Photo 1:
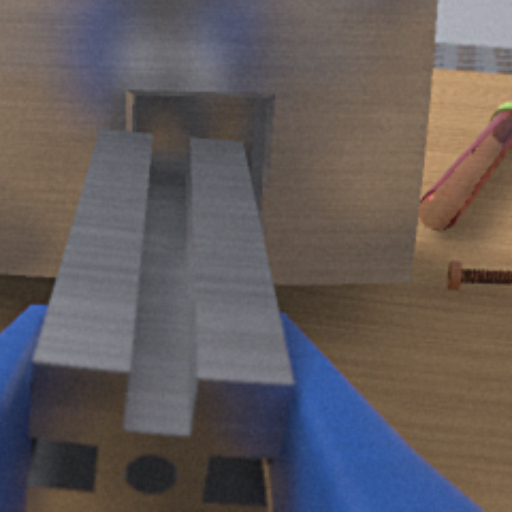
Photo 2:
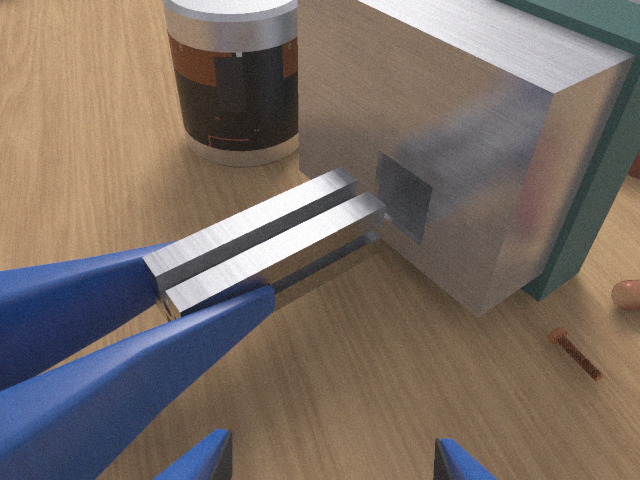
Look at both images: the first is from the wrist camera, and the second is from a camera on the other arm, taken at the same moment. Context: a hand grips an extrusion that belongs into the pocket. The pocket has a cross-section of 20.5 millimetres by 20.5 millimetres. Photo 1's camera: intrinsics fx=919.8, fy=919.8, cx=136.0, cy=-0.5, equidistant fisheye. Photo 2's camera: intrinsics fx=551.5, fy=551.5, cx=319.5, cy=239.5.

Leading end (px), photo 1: [164, 202]
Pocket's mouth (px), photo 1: [198, 162]
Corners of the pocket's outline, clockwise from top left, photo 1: [132, 96], [268, 99], [260, 226], [129, 222]
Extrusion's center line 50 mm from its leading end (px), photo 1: [155, 396]
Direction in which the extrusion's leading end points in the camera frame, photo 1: [0.05, -0.15, 0.99]
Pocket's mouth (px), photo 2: [400, 198]
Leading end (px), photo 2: [359, 210]
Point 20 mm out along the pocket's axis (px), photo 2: [348, 224]
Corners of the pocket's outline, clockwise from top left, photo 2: [380, 153], [430, 188], [419, 242], [374, 207]
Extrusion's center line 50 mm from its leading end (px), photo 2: [210, 286]
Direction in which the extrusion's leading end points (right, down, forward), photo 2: [0.80, -0.42, 0.43]
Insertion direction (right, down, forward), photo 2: [0.80, -0.40, 0.45]
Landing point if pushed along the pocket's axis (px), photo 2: [388, 196]
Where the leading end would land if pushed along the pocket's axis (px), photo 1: [165, 176]

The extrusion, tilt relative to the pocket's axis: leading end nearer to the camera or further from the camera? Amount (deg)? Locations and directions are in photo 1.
Nearer, 1°

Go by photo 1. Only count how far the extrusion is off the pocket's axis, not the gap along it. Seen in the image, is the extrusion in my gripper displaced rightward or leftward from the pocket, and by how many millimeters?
Leftward, 5.1 mm

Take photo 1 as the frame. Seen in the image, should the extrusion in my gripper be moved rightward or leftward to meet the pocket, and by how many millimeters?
Rightward, 5.1 mm

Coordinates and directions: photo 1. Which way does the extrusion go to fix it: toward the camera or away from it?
Toward the camera, 2.1 mm.

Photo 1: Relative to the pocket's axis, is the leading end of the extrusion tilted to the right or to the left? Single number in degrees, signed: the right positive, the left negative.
0

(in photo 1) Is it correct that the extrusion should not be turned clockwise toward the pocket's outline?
Yes

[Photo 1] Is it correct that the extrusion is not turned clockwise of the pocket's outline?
No

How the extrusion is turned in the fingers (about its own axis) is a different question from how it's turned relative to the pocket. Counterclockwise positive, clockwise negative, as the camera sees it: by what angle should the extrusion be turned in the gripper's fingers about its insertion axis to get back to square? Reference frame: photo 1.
4°

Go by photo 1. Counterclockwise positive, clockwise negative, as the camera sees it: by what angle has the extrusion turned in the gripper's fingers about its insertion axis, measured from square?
-4°

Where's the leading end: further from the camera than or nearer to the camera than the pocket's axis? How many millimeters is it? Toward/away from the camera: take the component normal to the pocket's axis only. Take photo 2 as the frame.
Further, 5.1 mm

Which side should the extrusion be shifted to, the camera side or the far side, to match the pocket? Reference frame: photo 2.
The camera side, 5.1 mm.
